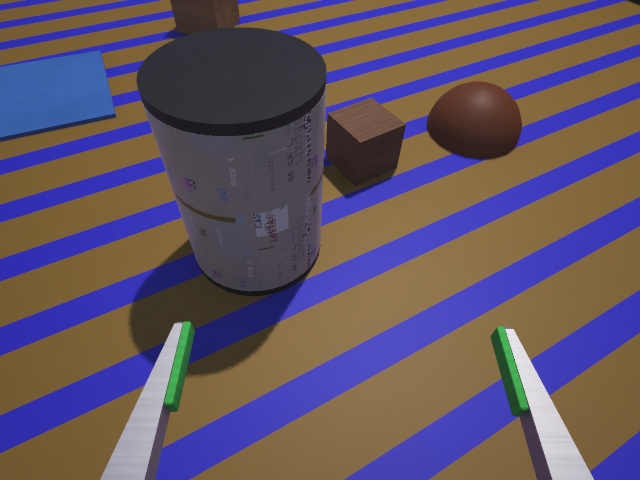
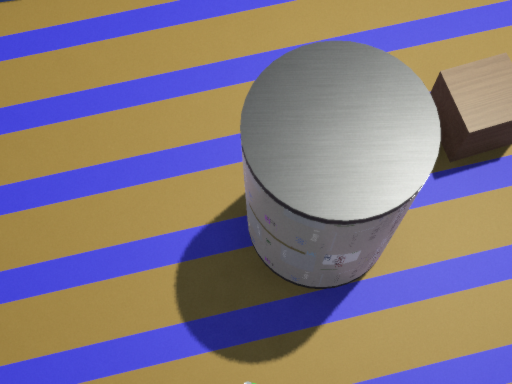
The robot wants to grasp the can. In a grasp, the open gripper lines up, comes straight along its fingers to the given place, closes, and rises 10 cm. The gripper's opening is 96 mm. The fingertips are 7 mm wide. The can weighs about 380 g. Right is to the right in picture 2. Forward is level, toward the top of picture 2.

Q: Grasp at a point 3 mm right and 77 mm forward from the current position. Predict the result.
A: A finger hits the can on the way in.
